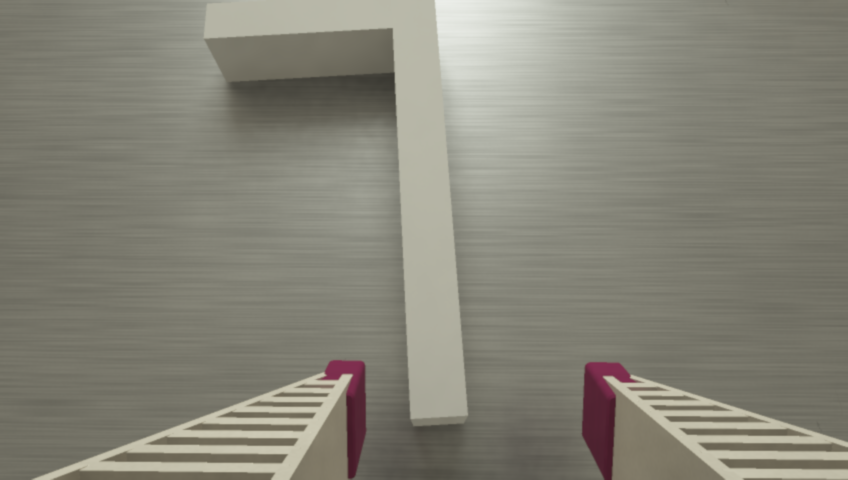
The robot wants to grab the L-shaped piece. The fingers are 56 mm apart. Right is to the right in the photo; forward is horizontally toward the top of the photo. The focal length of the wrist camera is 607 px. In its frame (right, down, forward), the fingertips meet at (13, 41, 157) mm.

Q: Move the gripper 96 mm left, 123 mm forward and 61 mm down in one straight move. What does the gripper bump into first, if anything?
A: The L-shaped piece
